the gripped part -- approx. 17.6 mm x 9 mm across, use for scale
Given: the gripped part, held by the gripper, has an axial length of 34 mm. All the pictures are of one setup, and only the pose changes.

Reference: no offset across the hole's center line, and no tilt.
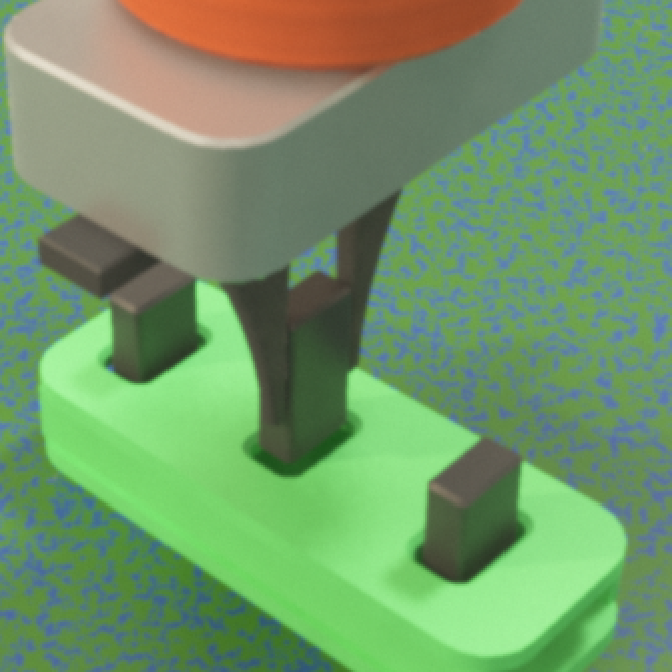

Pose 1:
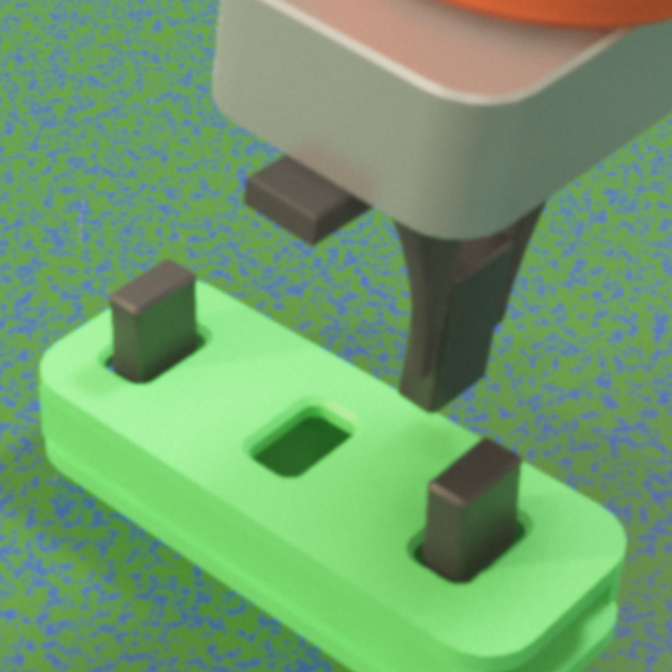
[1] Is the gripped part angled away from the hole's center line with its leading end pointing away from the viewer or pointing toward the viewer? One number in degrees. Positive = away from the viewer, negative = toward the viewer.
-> 2.2

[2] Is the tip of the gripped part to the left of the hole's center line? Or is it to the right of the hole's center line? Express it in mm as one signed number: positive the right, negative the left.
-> 25.5

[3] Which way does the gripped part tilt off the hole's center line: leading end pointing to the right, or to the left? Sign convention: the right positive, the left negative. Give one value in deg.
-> -5.3

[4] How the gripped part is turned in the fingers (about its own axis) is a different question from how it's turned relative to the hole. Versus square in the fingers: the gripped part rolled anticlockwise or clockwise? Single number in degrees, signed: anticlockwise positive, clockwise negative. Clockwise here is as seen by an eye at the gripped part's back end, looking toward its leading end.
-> 0.0

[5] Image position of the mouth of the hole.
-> (302, 435)

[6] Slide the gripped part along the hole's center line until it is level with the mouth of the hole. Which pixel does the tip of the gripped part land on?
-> (438, 429)

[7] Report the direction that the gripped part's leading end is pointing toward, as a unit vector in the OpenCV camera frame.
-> [-0.03, 0.81, 0.59]

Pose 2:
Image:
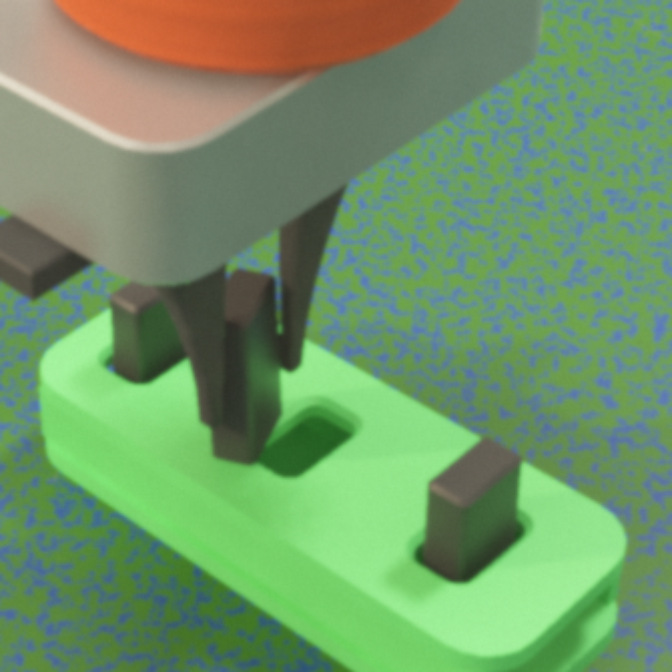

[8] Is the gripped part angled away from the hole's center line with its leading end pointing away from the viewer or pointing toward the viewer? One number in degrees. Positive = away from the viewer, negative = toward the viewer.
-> -1.5

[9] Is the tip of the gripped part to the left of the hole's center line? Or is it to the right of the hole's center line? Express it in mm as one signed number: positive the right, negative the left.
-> -10.5

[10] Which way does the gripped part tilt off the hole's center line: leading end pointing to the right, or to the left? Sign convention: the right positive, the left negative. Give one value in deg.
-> 2.5

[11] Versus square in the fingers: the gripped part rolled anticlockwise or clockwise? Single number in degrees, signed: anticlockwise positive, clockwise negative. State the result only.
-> 22.0

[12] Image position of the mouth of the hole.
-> (302, 435)

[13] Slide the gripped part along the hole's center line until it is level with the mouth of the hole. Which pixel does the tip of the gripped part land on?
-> (247, 438)

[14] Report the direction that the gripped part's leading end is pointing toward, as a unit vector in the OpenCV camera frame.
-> [0.09, 0.85, 0.52]

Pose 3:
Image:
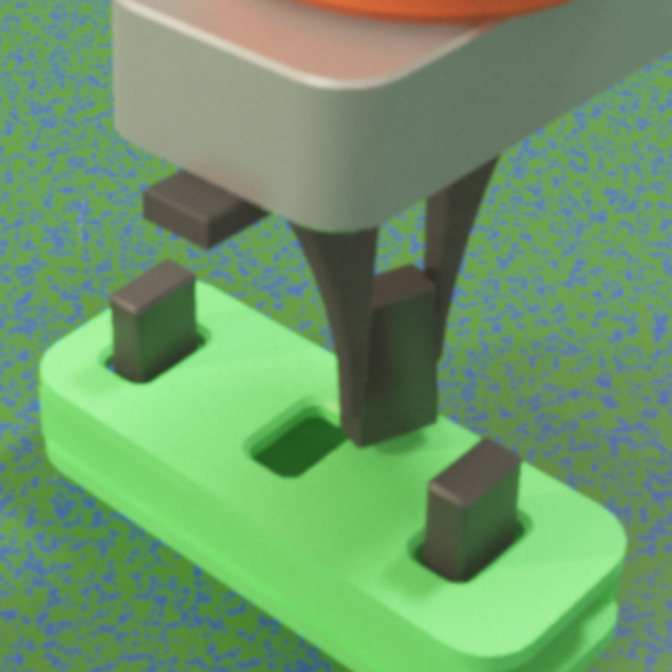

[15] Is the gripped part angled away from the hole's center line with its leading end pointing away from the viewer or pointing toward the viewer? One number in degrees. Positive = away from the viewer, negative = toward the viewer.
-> -0.1

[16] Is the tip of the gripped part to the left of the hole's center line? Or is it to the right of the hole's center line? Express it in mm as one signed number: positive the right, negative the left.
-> 16.2

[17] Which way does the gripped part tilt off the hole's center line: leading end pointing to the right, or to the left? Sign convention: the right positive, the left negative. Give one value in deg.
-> 3.9

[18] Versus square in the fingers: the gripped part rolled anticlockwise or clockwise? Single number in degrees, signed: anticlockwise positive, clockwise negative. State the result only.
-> -24.3

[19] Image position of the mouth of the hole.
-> (302, 435)

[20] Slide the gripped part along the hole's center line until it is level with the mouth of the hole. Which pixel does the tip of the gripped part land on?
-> (388, 434)

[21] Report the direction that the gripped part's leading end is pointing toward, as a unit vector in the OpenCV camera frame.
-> [0.12, 0.84, 0.53]

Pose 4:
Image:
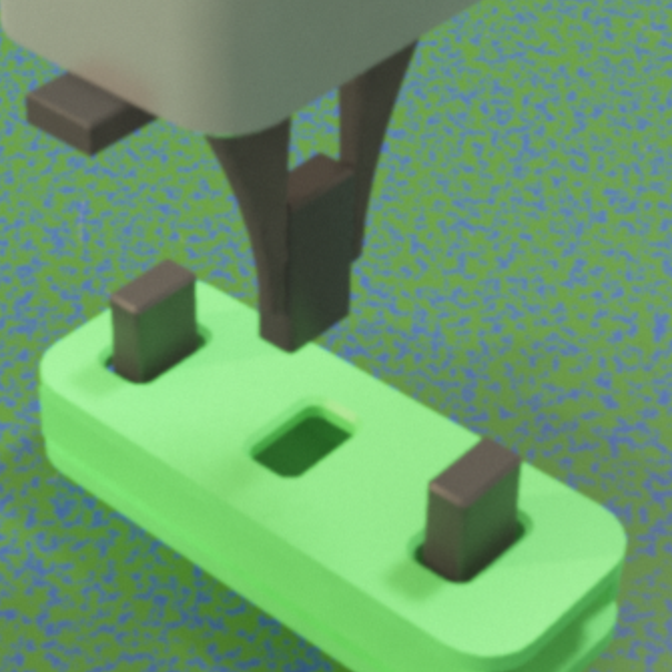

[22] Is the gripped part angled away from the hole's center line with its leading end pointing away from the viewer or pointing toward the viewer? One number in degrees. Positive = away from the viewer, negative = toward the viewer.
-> 0.0

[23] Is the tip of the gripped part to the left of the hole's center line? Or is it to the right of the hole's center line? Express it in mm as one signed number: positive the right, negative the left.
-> -0.1

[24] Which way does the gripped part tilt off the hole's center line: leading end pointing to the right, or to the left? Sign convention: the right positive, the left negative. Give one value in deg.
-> 0.0

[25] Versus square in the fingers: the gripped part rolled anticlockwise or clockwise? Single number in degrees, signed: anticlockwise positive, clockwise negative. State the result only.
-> 0.5

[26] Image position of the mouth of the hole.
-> (302, 435)

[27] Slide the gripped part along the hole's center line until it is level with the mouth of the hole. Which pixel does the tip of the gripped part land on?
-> (302, 435)

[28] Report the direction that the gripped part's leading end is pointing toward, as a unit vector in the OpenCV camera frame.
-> [0.05, 0.84, 0.54]

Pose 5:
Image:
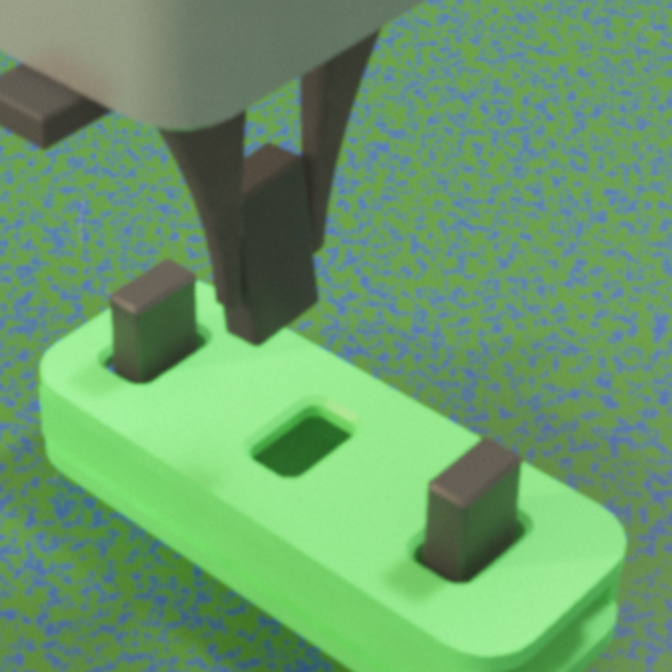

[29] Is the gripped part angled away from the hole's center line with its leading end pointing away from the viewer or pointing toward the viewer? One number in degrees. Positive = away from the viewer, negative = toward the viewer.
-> 0.8

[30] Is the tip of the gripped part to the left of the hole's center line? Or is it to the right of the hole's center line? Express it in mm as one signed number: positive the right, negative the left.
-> -5.8

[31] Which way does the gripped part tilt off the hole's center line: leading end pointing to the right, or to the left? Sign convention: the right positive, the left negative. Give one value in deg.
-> 6.3

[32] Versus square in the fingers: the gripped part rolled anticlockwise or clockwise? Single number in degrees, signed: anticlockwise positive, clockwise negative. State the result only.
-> -1.3

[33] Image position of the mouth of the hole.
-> (302, 435)

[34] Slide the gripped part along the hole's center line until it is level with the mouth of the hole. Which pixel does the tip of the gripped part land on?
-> (272, 439)

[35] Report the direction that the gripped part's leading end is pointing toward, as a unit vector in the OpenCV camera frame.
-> [0.16, 0.83, 0.54]

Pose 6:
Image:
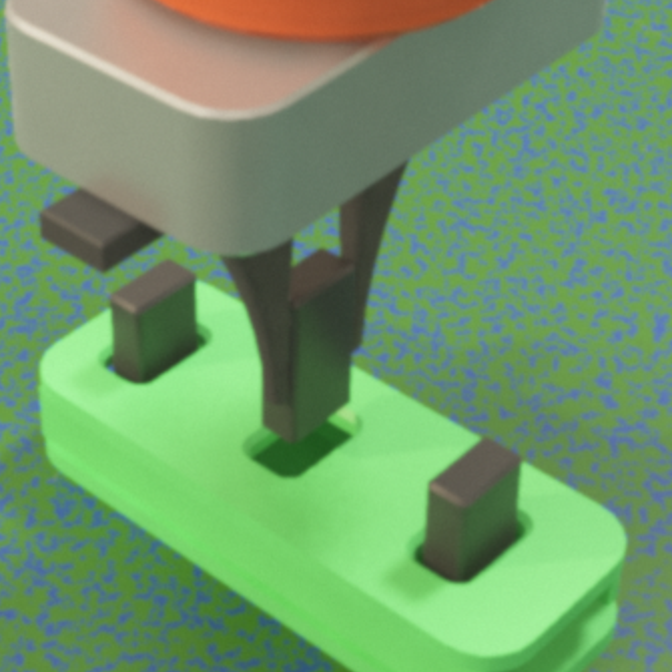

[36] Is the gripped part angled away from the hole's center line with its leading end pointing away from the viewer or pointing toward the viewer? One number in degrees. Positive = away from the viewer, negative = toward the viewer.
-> 0.1

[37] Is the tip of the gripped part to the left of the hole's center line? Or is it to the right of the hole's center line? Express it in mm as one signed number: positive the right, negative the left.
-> 0.5

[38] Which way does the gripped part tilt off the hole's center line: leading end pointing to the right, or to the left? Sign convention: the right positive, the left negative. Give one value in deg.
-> 0.0

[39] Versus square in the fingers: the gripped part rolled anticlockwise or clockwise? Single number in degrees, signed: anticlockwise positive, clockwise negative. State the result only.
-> 0.0

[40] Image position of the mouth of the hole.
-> (302, 435)

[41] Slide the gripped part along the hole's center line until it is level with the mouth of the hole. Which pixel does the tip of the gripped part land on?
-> (305, 435)

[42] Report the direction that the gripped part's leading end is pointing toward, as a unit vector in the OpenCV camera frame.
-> [0.05, 0.84, 0.55]

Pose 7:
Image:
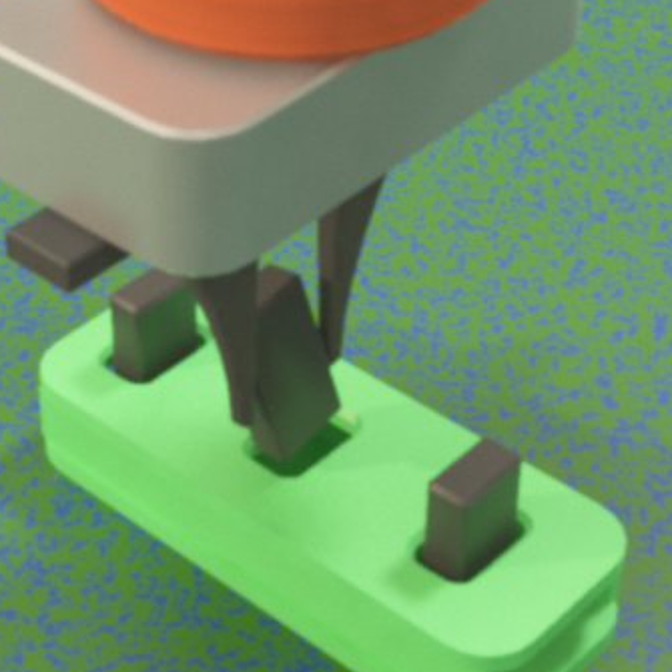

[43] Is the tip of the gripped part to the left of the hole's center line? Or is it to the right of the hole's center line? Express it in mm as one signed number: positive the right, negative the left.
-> -0.6

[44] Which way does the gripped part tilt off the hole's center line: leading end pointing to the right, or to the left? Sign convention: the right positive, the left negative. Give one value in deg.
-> 14.8

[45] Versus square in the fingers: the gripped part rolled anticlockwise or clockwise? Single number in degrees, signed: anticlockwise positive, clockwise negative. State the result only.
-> -2.1

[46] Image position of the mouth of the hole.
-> (302, 435)

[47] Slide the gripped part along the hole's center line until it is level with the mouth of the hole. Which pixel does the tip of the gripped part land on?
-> (299, 446)

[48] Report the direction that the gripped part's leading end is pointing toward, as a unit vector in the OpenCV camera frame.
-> [0.31, 0.80, 0.51]
